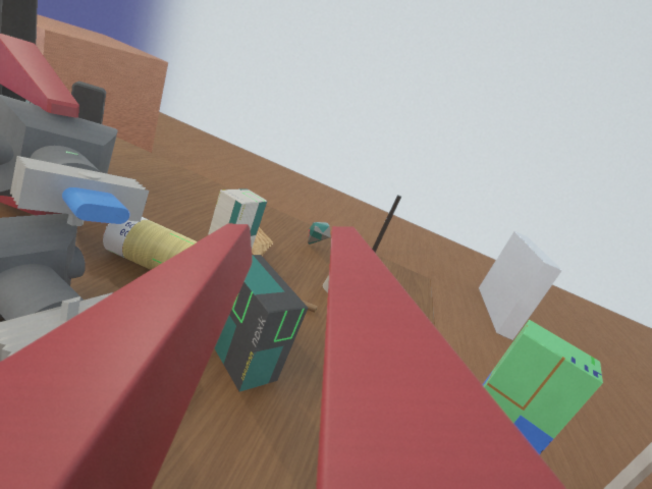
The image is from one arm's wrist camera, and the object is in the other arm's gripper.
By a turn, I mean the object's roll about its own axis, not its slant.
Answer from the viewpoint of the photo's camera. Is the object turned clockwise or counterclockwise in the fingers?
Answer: Clockwise

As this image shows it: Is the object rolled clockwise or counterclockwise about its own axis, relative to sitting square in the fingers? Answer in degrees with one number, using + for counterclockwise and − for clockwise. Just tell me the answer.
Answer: -7

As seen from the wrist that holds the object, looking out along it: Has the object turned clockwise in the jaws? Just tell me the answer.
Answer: No

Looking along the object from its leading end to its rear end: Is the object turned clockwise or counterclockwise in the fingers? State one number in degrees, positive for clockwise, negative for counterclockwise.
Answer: 7
